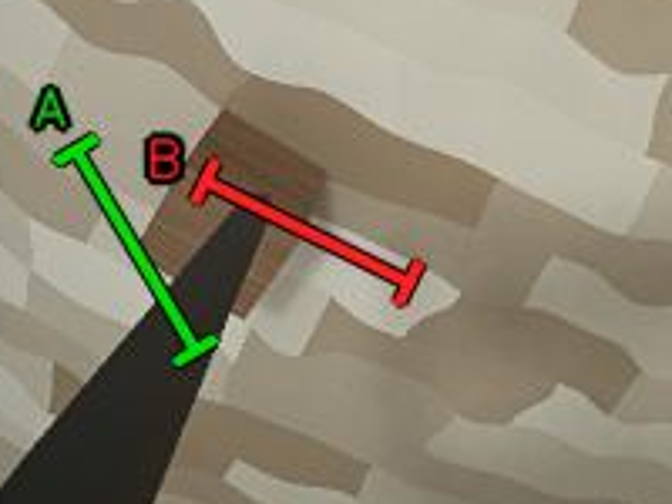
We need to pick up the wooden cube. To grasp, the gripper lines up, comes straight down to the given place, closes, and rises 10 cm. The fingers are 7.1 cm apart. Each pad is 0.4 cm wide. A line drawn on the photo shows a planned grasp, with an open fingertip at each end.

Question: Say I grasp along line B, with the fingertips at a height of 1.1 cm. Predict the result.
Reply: A finger hits the wooden cube on the way in.
